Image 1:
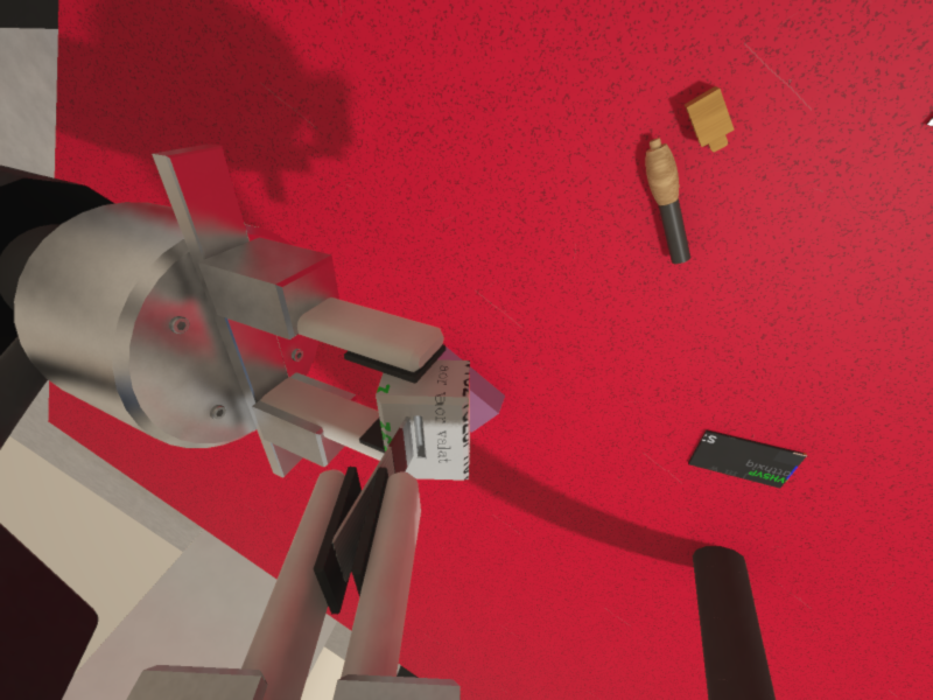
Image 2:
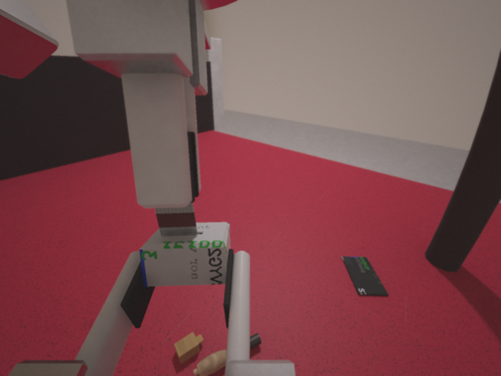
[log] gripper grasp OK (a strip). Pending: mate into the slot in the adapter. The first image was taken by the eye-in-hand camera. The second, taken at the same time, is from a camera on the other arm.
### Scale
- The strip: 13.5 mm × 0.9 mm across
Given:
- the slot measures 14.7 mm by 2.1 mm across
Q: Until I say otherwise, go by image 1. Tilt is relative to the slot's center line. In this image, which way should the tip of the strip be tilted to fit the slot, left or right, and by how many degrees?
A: Left, 14 degrees

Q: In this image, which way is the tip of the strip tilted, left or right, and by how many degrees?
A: Right, 14 degrees

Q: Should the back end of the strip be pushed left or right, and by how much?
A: Right, 14°

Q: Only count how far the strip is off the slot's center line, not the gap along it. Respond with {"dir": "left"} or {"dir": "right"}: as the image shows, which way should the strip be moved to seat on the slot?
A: {"dir": "right"}

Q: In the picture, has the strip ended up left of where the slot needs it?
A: Yes
